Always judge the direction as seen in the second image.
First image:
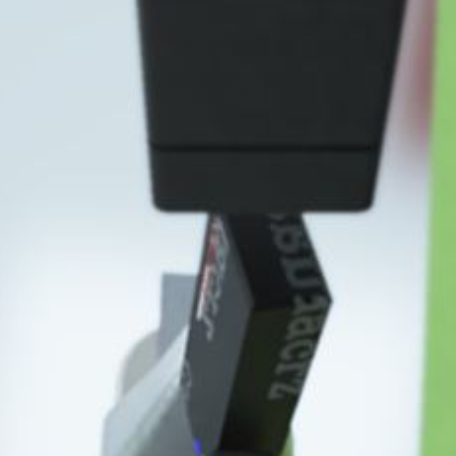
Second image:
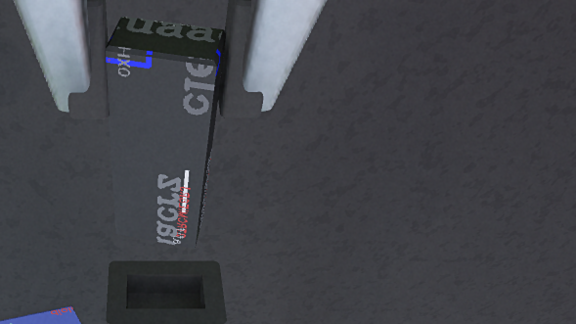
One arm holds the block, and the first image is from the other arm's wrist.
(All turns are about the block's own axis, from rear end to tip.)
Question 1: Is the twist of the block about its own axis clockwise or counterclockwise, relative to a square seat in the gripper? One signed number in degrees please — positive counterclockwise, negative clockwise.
-14.0
